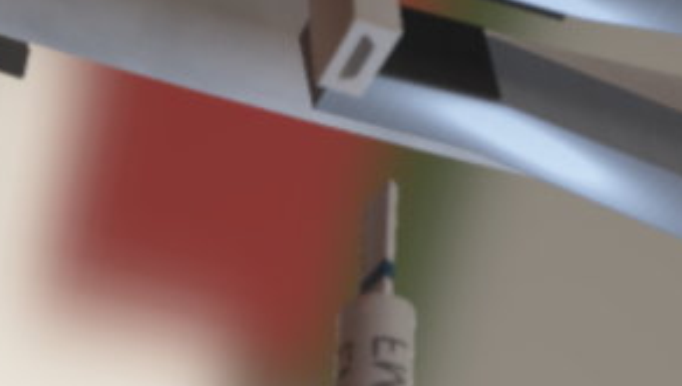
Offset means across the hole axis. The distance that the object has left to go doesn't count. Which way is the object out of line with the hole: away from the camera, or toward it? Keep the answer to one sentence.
It is out of line away from the camera.
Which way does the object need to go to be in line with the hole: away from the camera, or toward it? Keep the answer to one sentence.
It needs to go toward the camera.
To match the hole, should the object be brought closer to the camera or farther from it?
Closer
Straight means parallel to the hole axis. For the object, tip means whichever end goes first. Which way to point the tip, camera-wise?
Away from the camera.
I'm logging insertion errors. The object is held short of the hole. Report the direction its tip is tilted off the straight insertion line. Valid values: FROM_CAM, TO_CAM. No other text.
TO_CAM
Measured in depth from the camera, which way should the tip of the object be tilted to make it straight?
Away from the camera
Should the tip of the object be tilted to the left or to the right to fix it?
The tip should be tilted to the left.
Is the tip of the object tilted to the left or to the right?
The tip is tilted to the right.
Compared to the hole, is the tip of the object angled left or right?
Right.
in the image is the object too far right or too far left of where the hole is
too far right
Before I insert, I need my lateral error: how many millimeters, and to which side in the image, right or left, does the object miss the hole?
1.3 mm, right
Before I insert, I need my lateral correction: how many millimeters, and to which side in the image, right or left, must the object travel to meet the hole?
1.3 mm, left
